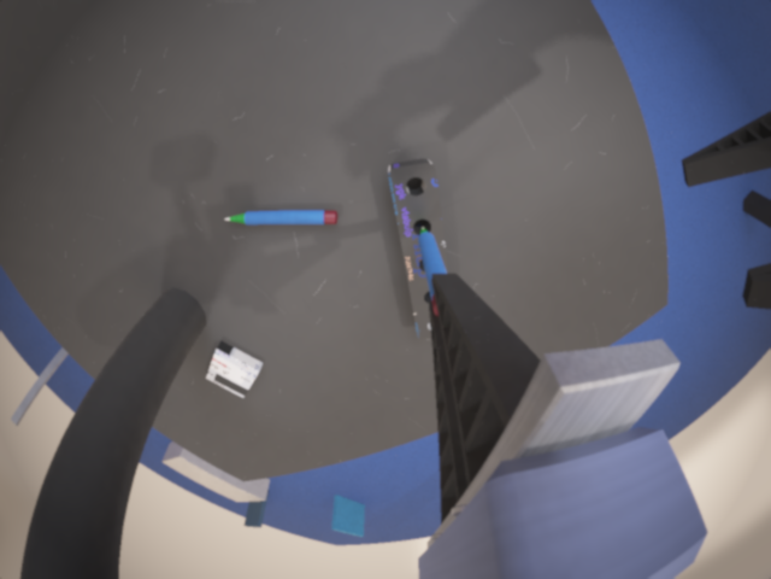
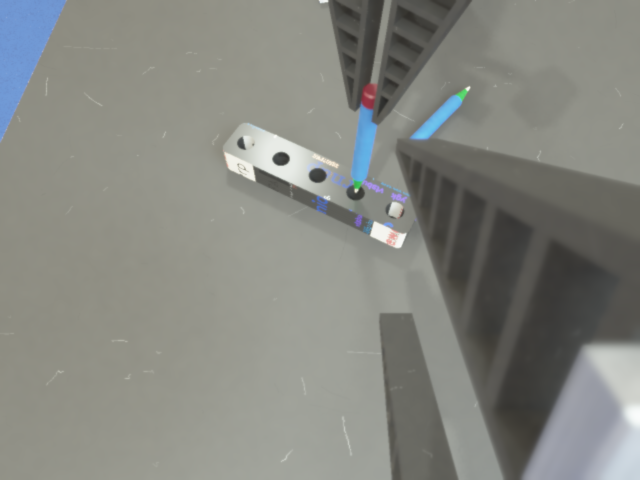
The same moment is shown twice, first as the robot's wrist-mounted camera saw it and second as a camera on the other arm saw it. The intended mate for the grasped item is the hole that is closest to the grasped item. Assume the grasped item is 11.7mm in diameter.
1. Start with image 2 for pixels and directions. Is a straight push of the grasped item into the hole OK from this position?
Yes. It's lined up and straight, so push it straight in.
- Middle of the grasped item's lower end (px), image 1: (422, 227)
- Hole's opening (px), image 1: (422, 227)
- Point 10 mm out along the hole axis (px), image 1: (423, 232)
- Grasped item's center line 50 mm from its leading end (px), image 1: (431, 257)
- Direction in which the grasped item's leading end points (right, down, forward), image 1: [0.00, -0.54, 0.84]
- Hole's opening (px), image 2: (355, 192)
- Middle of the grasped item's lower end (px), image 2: (356, 191)
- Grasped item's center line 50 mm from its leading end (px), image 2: (362, 151)
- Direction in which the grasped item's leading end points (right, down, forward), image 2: [-0.02, 0.45, 0.89]
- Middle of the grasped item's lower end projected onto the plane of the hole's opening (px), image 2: (355, 192)
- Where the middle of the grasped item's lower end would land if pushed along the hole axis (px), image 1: (422, 227)
